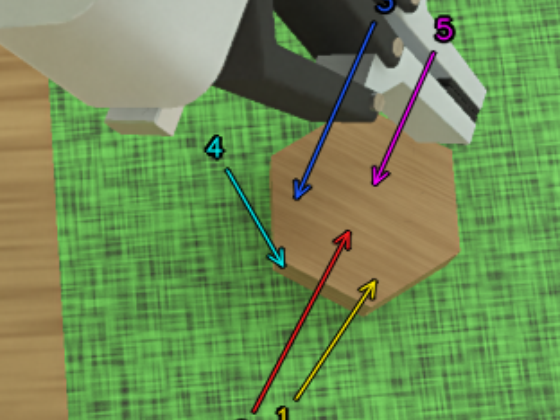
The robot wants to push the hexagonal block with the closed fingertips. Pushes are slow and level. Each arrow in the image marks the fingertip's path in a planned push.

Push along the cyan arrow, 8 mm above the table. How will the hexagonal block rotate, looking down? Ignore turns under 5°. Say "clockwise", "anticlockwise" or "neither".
anticlockwise
